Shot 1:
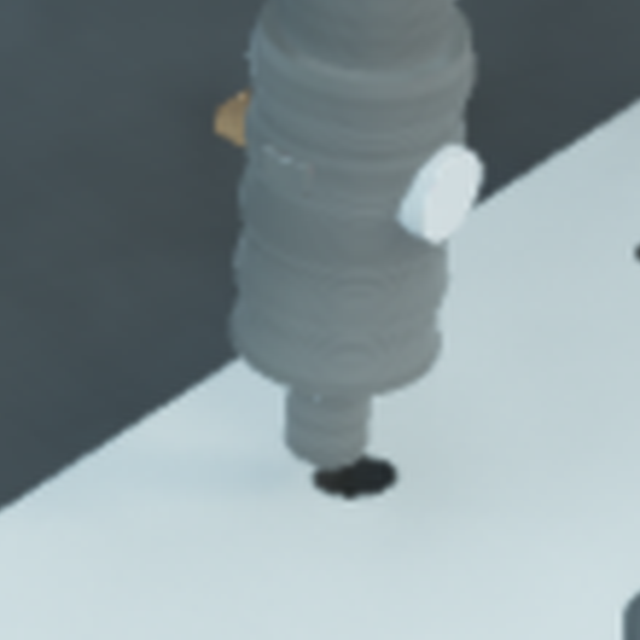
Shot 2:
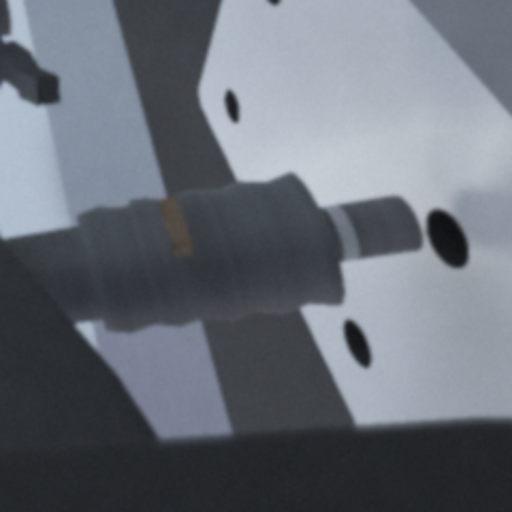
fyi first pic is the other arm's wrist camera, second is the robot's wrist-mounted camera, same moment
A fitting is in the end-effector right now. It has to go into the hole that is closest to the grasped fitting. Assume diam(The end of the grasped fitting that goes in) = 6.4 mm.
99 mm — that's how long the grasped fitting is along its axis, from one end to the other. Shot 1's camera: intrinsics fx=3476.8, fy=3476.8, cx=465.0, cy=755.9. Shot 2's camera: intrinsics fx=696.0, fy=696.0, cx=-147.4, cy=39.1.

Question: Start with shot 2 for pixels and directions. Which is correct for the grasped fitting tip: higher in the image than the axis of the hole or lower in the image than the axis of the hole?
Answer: higher
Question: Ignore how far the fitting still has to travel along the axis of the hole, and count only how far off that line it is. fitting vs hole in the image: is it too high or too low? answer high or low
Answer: high
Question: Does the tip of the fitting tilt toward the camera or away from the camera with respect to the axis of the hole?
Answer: toward
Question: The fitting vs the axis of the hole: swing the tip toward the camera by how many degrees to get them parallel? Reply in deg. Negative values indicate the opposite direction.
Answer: -11
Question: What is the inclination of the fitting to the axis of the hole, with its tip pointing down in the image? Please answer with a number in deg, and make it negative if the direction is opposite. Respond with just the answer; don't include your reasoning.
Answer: -3
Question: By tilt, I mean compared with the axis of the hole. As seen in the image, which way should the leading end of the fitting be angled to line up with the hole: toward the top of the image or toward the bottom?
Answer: bottom
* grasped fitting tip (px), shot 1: (325, 442)
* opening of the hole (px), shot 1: (354, 476)
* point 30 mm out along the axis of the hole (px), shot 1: (334, 109)
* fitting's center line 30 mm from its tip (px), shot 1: (358, 99)
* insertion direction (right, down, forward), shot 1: [0.03, 0.82, 0.57]
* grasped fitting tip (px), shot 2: (408, 222)
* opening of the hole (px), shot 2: (446, 238)
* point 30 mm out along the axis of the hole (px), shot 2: (174, 266)
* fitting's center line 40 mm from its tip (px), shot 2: (58, 276)
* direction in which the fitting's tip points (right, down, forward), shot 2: [0.93, -0.25, -0.26]
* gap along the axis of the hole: 3.5 mm
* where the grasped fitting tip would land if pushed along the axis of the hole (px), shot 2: (440, 218)
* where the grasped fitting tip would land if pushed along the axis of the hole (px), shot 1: (327, 482)
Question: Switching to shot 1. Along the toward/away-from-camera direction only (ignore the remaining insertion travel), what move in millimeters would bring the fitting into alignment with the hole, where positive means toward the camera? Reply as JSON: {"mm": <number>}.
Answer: {"mm": -0.7}
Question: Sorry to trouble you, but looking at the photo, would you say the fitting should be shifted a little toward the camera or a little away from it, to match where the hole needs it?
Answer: away
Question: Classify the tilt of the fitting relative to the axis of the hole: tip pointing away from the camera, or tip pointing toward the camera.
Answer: away
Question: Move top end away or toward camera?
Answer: away
